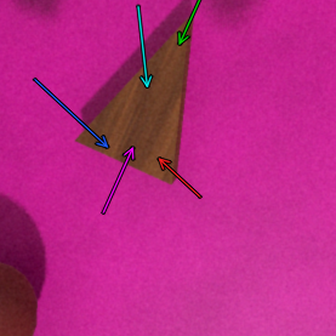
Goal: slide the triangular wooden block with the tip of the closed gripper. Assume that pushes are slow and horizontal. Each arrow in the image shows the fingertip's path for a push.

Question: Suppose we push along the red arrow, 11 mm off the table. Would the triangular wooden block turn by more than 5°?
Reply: Yes
